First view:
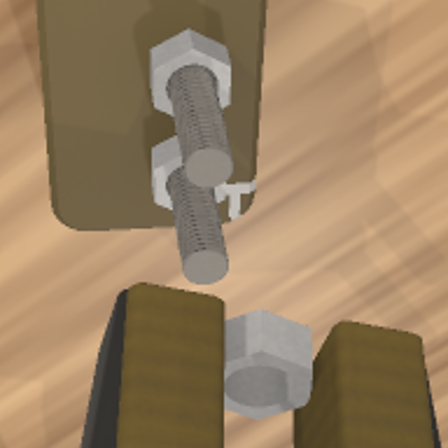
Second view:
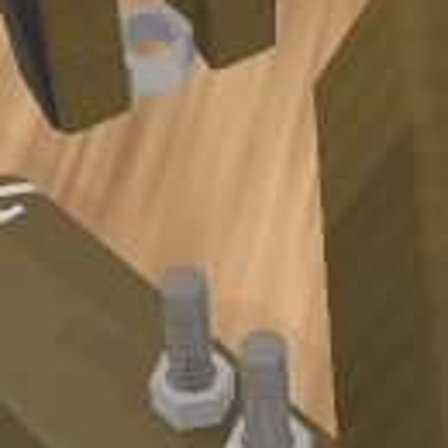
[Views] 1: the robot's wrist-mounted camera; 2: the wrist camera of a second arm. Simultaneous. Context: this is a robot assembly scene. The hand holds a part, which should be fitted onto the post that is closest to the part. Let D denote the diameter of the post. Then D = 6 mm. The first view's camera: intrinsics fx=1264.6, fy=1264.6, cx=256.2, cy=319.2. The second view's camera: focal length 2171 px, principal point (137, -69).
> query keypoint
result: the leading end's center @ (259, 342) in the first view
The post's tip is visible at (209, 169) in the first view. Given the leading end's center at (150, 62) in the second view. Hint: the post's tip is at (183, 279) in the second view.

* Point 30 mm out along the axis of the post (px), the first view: (246, 350)
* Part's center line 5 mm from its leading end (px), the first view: (259, 386)
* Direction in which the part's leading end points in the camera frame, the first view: [-0.01, -0.79, 0.62]
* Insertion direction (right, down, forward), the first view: [-0.15, -0.68, 0.72]
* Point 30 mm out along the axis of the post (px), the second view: (168, 97)
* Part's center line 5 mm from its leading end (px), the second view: (147, 35)
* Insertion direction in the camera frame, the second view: [0.07, 0.81, 0.58]
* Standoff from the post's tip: 32.9 mm
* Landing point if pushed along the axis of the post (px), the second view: (168, 262)
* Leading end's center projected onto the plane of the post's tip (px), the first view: (215, 142)
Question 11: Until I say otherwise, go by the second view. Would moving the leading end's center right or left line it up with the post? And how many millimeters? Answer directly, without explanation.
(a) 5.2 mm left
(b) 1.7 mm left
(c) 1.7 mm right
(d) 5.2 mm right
c
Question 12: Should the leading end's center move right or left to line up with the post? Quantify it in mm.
Right, 1.7 mm
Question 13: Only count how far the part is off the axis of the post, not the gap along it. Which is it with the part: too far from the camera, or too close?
Too far from the camera, 3.4 mm.
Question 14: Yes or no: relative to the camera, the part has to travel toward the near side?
Yes
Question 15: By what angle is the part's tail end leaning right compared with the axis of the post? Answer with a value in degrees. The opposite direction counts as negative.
-1.2
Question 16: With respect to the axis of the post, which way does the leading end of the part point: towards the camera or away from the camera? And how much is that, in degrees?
Away, 11.7°
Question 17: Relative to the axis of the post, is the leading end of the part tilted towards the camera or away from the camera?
Away
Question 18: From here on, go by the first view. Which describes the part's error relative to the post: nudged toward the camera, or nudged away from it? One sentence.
It's nudged toward the camera.
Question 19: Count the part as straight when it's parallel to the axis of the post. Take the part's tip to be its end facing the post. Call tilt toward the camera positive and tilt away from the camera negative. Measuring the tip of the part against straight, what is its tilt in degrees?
+7.1°
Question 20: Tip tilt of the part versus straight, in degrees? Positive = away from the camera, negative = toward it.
-7.1°
